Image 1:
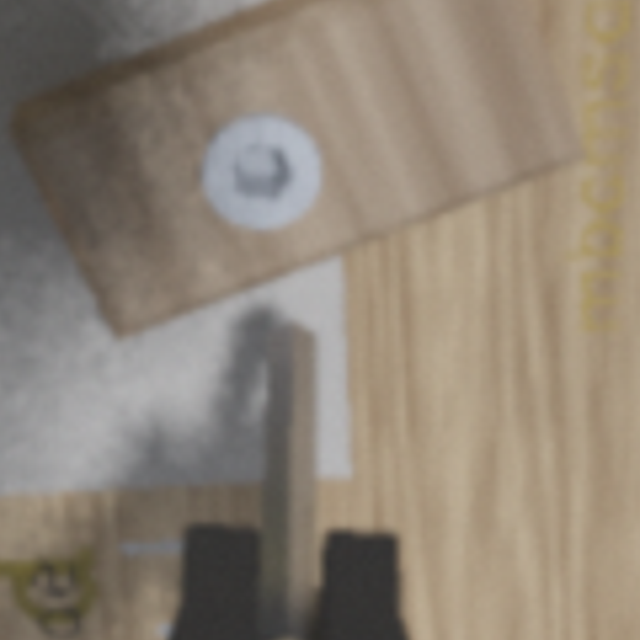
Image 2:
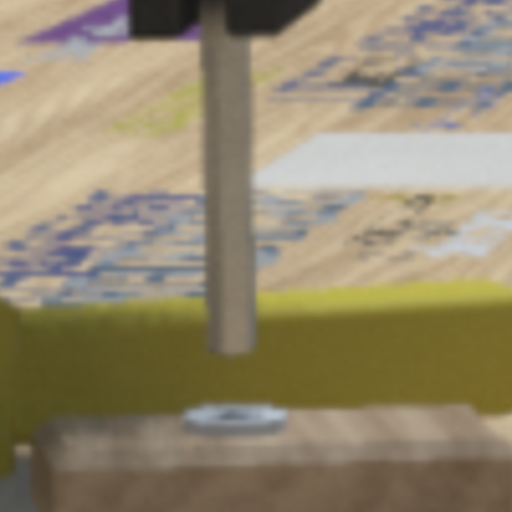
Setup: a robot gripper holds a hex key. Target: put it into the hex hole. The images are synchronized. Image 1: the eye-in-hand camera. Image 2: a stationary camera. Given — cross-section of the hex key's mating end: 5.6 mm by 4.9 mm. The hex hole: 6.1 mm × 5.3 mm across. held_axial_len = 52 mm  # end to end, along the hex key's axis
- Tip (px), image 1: (292, 342)
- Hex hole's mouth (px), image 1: (261, 174)
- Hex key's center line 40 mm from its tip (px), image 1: (287, 615)
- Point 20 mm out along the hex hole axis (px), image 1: (264, 257)
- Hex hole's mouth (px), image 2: (235, 414)
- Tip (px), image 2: (231, 350)
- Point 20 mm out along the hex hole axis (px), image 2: (243, 244)
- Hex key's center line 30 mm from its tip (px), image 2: (226, 91)
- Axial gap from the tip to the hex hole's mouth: 1.00 cm
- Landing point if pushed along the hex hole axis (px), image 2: (227, 436)
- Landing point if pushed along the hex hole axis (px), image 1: (290, 298)

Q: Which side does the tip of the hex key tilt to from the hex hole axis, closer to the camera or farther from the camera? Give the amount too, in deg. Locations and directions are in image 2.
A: Farther, 6.3 degrees

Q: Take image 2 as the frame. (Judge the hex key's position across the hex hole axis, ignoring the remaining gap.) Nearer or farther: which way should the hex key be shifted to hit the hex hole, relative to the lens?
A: Farther

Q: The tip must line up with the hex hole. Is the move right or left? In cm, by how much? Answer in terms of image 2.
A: Right, 0.08 cm

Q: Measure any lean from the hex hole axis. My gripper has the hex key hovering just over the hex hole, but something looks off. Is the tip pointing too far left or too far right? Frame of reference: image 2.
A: Too far right.

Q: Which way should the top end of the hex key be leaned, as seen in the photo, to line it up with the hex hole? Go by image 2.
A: Right
